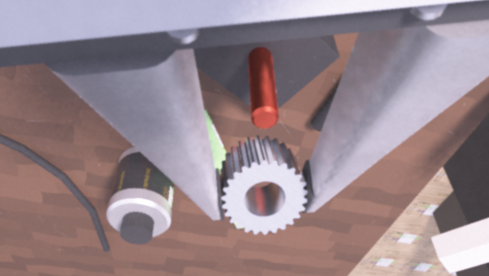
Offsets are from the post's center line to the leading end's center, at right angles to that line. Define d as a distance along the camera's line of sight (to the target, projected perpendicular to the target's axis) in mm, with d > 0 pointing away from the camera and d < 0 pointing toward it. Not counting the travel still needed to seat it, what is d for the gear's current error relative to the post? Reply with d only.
5
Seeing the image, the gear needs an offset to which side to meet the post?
The right
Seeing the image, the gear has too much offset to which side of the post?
The left
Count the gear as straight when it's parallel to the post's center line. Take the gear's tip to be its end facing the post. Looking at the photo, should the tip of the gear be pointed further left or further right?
It should be pointed further right.
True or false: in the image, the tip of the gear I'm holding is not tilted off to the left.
False
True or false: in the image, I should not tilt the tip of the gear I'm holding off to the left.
True
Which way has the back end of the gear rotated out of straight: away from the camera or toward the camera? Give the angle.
Toward the camera, 18°
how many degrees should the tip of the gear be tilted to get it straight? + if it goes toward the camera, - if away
+18°
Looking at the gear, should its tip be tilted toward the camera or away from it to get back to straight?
toward
